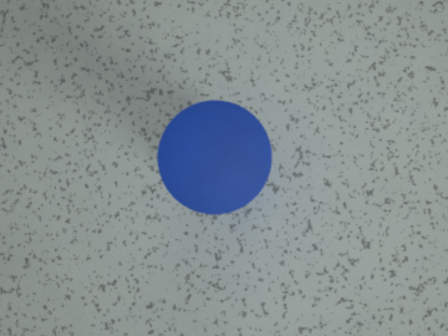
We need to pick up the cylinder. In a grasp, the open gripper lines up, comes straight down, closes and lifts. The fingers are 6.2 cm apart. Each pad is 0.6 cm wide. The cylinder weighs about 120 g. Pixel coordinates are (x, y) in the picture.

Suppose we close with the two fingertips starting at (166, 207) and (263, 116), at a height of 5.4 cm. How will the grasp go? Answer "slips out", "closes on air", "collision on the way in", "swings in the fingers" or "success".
success
